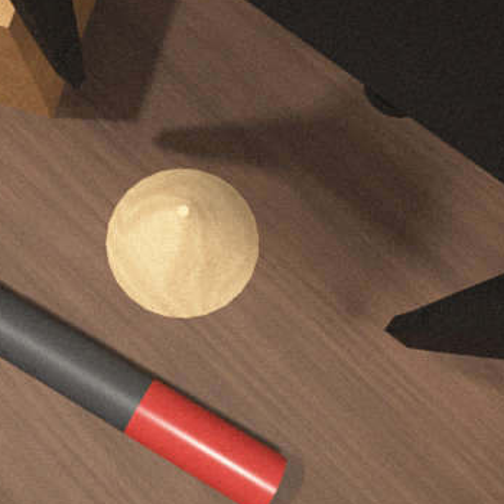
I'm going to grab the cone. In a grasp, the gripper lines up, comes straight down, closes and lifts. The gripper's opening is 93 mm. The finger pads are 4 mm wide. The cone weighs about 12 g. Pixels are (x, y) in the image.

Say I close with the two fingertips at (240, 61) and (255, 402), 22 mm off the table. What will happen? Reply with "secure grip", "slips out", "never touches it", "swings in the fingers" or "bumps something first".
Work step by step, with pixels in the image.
Way in: clear.
Between the pads: nothing. They close 6 mm to the side of it.
Answer: never touches it
